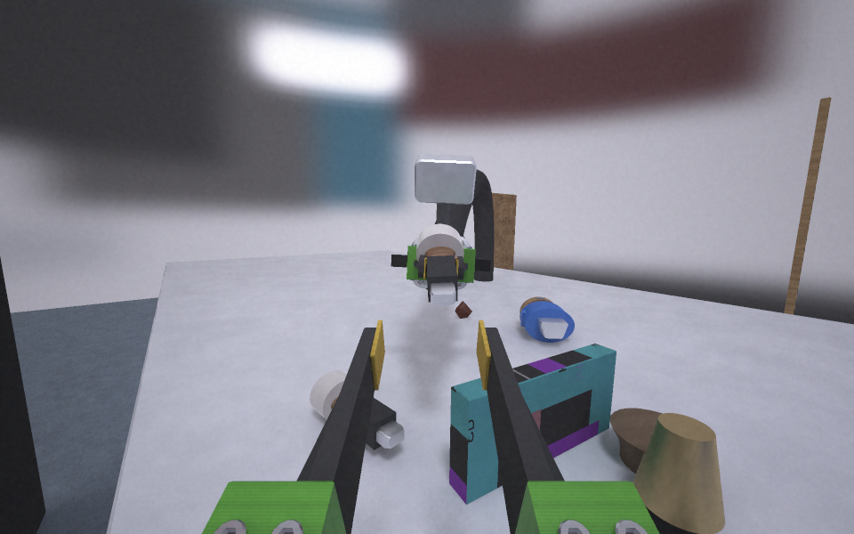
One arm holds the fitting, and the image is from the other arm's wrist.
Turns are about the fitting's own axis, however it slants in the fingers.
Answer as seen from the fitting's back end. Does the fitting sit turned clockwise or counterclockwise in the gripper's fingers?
clockwise
